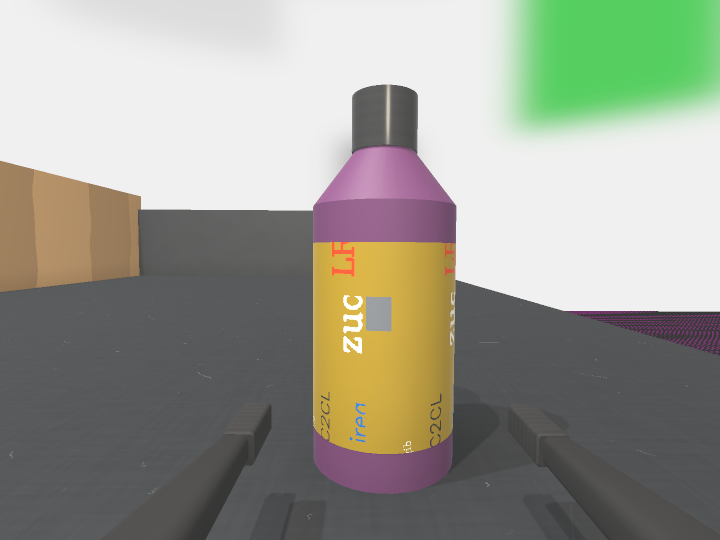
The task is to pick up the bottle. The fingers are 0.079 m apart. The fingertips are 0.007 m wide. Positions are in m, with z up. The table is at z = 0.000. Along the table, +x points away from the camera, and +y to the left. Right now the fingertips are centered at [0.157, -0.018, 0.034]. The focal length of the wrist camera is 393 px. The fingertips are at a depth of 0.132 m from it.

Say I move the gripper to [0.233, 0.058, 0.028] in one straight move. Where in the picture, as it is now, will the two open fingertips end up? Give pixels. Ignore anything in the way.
[159, 364] and [309, 365]

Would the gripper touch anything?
Yes.

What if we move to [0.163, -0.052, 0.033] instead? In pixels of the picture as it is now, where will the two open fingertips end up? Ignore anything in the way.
[371, 410] and [598, 411]

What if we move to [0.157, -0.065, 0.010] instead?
[409, 484] and [643, 486]
